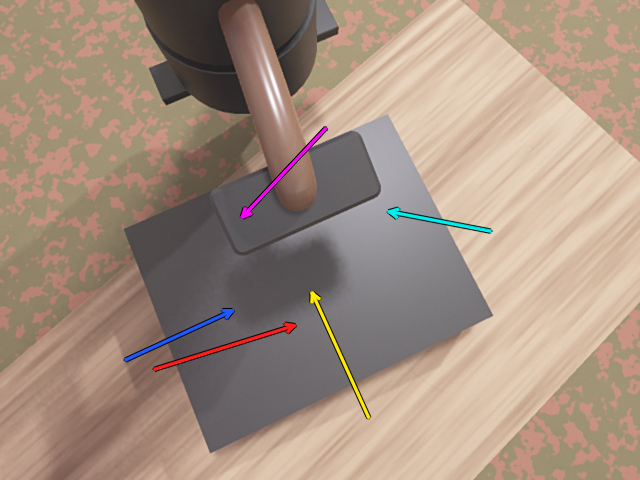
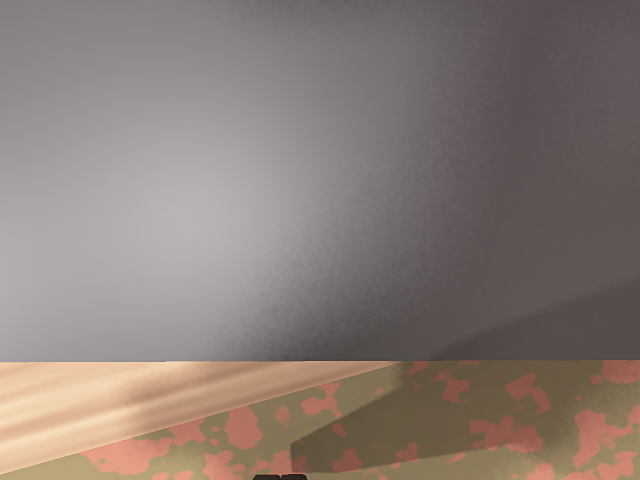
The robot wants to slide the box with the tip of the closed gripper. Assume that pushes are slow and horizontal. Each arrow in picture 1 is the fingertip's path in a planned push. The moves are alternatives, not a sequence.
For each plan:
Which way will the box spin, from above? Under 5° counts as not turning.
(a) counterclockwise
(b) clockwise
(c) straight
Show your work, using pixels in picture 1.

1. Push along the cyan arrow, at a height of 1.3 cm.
Center of mass: (306, 273)
Path: (490, 231) to (389, 211)
Looking along the push, its line passes 4.7 cm right of the center of mass.
Pushing on the right turns it counterclockwise.
Answer: a

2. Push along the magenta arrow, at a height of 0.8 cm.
Center of mass: (306, 273)
Path: (325, 128) to (242, 216)
Looking along the push, its line passes 5.4 cm right of the center of mass.
Pushing on the right turns it counterclockwise.
Answer: a

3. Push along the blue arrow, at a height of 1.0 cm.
Center of mass: (306, 273)
Path: (125, 359) to (232, 310)
Looking along the push, its line passes 0.1 cm right of the center of mass.
That leaves almost no lever to turn it.
Answer: c
